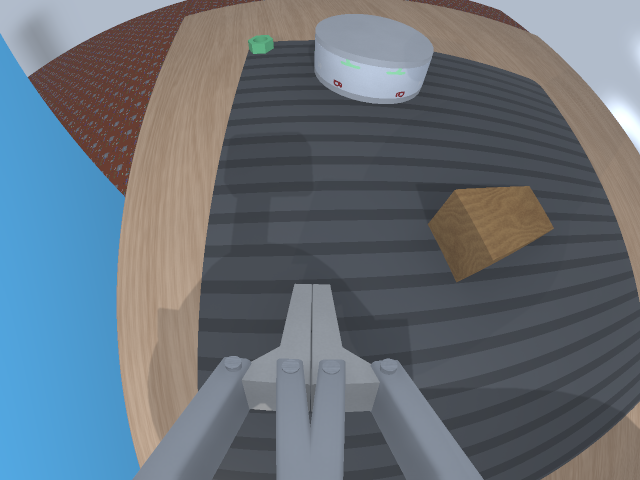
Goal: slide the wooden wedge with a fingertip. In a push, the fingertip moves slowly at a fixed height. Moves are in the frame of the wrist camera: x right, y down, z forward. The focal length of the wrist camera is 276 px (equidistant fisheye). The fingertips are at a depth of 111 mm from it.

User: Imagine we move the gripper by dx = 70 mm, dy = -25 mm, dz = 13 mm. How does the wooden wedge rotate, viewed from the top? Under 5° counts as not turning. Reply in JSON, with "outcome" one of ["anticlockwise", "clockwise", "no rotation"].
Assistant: {"outcome": "no rotation"}

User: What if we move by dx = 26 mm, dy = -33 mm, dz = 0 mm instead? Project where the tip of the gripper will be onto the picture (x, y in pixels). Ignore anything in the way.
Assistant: [376, 218]
